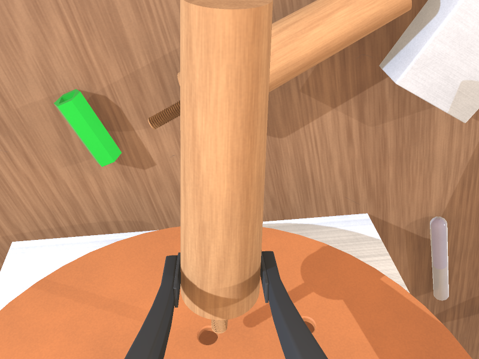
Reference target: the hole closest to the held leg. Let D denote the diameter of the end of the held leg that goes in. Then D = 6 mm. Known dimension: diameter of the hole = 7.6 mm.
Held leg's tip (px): (219, 327)
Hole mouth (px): (208, 335)
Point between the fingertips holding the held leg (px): (220, 259)
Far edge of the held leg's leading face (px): (218, 320)
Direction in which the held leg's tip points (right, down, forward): [-0.04, 0.81, 0.59]
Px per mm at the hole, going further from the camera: 2.3
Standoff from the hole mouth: 7.5 mm
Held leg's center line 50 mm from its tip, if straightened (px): (214, 225)
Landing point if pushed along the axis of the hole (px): (219, 339)

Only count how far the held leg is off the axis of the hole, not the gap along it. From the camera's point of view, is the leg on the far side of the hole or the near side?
The near side

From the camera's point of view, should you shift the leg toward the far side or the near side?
The far side

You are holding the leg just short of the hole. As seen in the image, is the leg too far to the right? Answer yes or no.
Yes
